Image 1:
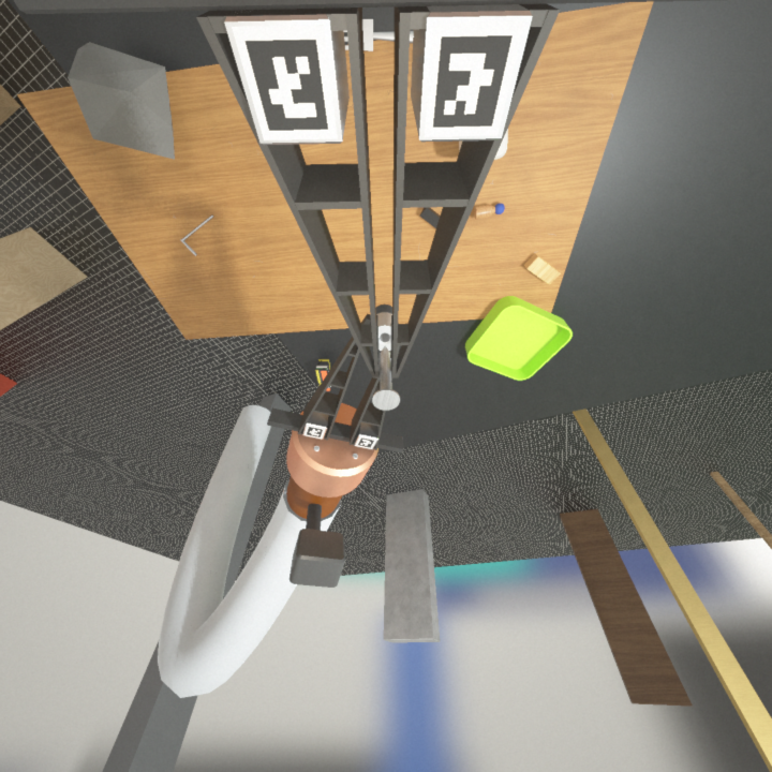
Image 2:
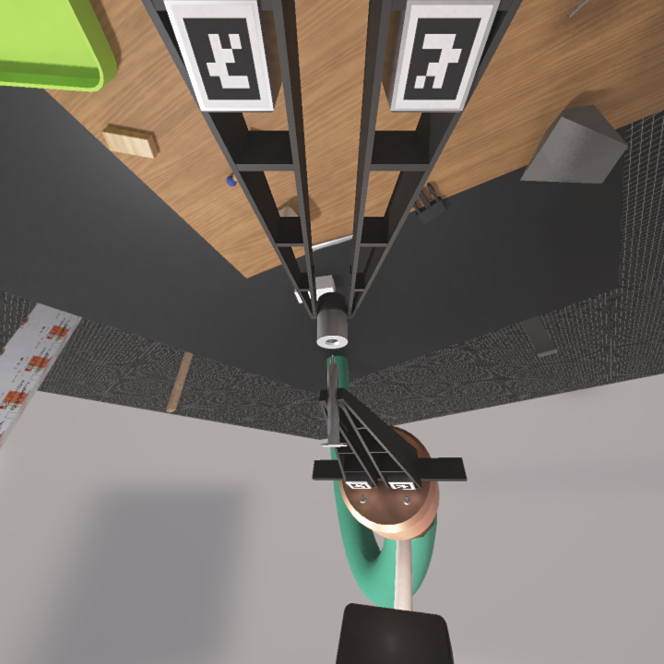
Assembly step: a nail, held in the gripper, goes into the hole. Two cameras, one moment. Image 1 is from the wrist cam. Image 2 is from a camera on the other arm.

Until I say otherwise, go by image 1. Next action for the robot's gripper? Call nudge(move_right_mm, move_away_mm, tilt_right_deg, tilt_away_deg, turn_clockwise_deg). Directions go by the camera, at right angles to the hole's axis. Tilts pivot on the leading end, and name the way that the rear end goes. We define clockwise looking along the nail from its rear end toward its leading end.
nudge(0.0, 0.0, 0, 0, 0)

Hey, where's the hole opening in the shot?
(384, 338)

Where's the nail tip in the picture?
(385, 346)

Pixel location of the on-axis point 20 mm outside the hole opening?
(385, 358)

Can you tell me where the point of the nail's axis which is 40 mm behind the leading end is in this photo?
(386, 391)

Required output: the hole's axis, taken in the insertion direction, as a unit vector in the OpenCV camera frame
[-0.01, -0.64, 0.77]

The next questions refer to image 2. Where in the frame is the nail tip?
(332, 355)

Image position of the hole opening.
(332, 342)

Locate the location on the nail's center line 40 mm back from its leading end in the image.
(333, 432)

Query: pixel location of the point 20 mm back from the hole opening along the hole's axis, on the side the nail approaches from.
(332, 376)

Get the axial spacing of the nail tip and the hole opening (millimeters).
8.0 mm

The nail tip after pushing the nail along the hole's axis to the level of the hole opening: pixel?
(332, 342)

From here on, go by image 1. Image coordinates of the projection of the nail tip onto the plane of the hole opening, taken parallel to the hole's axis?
(384, 338)

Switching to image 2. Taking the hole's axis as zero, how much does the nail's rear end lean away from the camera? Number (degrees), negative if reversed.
0

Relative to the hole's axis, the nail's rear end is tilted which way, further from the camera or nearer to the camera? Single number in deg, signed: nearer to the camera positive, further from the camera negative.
0
